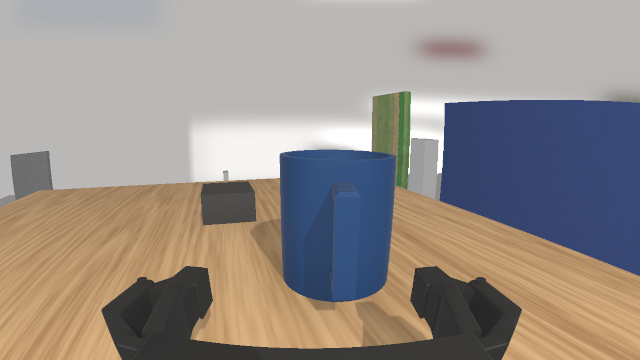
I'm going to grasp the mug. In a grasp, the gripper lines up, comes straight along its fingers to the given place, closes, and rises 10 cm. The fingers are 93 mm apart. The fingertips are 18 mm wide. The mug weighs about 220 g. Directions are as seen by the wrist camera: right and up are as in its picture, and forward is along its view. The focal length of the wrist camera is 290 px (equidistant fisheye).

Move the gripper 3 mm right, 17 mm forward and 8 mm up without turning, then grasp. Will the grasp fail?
Yes

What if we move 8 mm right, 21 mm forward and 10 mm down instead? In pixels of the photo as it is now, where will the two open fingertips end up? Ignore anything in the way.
(240, 290) and (413, 288)

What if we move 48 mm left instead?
(127, 273) and (307, 288)

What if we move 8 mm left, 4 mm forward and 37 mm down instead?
(206, 344) and (387, 347)

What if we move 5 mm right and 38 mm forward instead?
(241, 262) and (400, 262)
